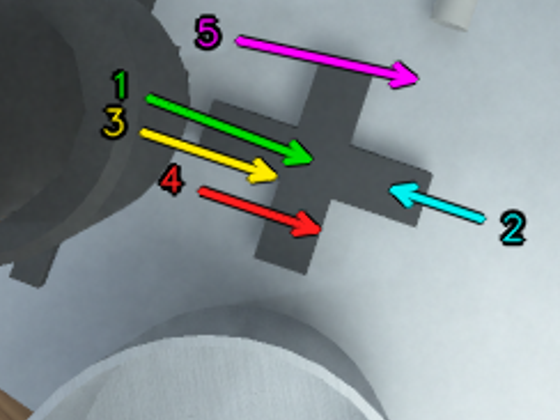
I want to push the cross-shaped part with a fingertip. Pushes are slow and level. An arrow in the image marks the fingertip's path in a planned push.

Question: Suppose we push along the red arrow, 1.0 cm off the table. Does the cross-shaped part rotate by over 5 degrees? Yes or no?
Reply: Yes
